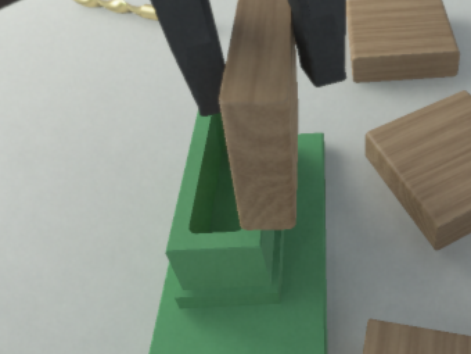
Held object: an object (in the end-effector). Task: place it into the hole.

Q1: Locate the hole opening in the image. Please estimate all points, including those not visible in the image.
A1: (226, 164)

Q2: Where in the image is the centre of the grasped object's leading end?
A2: (272, 162)

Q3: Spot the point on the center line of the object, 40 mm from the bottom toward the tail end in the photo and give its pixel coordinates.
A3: (261, 48)

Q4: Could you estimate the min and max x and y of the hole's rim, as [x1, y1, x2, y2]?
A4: [187, 108, 257, 234]

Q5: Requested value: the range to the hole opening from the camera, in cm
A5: 16.3 cm

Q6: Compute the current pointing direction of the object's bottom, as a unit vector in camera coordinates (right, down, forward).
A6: [-0.01, 0.76, 0.64]

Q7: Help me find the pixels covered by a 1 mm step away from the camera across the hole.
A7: 2.6

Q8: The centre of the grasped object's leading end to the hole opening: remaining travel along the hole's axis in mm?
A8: 3.2 mm

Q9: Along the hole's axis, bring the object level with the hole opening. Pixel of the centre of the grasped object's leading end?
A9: (273, 169)

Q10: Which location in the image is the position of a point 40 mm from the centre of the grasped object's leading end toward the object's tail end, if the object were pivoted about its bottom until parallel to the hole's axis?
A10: (250, 50)

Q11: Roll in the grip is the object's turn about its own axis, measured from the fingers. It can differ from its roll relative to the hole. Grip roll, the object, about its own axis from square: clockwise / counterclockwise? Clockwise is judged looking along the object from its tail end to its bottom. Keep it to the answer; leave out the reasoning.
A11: Clockwise

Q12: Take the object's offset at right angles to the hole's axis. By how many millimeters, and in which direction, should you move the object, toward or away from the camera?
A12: 6.4 mm away from the camera

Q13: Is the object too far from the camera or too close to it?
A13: Too close to the camera, by 6.4 mm.

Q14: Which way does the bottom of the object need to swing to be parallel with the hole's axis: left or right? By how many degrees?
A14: Right, 4°

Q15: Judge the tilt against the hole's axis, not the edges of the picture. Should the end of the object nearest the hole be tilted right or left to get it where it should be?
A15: right

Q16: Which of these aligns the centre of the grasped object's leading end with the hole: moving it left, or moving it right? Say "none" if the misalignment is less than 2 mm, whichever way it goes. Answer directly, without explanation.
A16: Left

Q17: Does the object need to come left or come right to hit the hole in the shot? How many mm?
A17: Left, 12.6 mm
